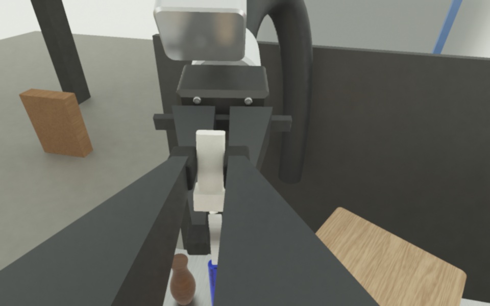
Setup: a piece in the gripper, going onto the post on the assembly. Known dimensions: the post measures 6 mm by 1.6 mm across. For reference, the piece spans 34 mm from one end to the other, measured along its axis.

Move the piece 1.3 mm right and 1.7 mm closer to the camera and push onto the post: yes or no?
No. Swing the piece's rear end 2.7° left and 11.1° closer to the camera, pivoting on its leading end. Then make that move, and slide it straight on.
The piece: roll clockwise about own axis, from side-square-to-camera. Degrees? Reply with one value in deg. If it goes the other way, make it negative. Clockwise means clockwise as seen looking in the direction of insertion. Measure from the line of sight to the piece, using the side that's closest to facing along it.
5.1
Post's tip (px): [214, 215]
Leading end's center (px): [211, 205]
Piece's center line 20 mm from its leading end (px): [211, 165]
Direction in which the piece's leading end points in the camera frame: [-0.05, 0.90, 0.43]
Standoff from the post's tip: 5.0 mm
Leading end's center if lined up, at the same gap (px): [214, 207]
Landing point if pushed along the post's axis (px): [211, 212]
